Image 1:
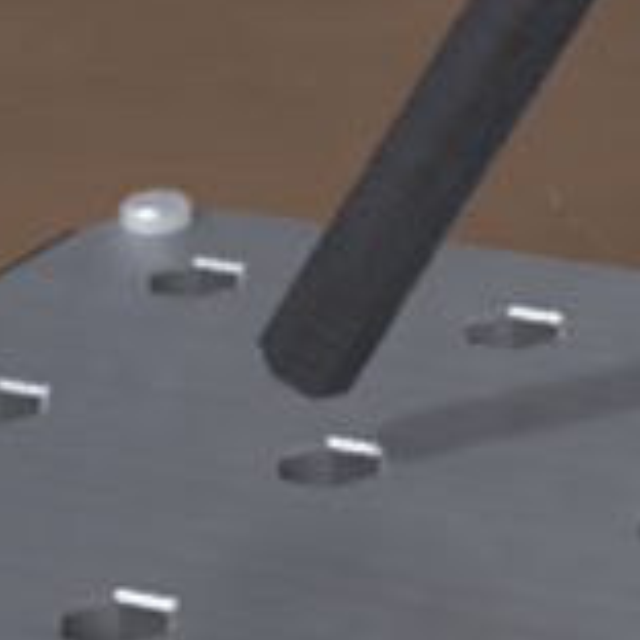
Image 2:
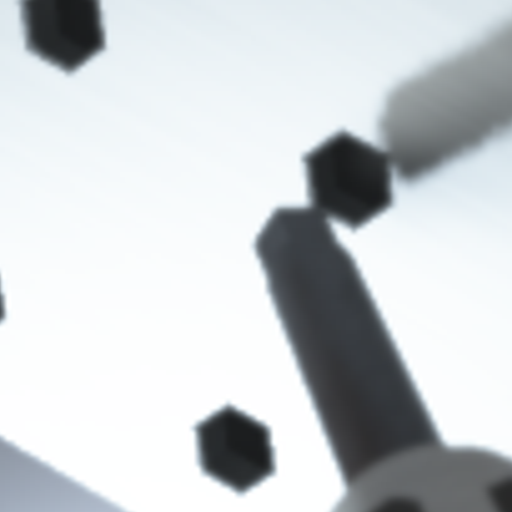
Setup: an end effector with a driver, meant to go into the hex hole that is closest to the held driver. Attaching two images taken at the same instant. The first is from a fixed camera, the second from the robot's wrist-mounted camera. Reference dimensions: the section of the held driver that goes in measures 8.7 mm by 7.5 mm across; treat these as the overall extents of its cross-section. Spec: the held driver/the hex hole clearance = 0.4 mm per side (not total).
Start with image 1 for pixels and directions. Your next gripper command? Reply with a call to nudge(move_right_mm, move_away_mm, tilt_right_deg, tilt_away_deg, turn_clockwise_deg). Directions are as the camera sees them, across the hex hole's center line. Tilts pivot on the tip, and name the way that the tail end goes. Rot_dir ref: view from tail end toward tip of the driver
nudge(2.0, 3.4, -31, 9, 20)
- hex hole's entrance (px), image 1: [329, 462]
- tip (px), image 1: [299, 372]
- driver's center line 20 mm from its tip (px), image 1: [418, 181]
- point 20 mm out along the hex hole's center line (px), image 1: [317, 237]
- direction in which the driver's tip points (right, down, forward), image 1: [-0.50, 0.79, 0.35]
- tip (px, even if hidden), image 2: [295, 241]
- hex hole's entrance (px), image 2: [347, 180]
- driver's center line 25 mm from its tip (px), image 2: [340, 342]
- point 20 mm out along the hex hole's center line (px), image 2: [265, 236]
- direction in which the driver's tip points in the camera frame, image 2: [-0.26, -0.35, 0.90]
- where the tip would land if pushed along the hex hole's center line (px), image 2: [333, 214]
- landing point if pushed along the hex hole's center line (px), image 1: [305, 480]
